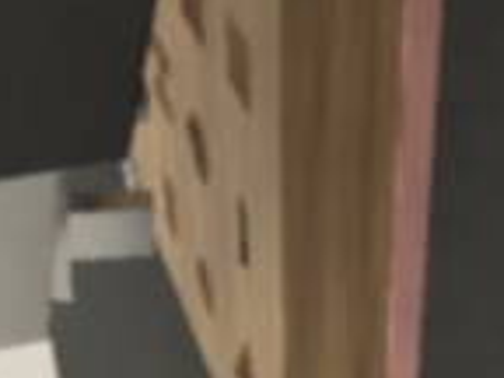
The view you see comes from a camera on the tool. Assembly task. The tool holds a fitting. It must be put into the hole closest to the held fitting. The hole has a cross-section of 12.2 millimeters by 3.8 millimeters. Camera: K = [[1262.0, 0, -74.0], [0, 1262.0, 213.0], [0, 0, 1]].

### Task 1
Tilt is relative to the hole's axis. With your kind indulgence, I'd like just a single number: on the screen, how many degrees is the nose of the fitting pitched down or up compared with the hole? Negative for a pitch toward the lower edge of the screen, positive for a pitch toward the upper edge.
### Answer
-7°

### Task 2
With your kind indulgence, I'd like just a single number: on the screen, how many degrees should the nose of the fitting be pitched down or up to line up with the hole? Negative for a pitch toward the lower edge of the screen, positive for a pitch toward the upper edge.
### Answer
+7°
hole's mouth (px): (243, 235)
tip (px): (153, 226)
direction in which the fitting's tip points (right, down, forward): [0.99, -0.06, -0.08]
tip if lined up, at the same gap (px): (155, 251)
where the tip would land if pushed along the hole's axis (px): (242, 210)
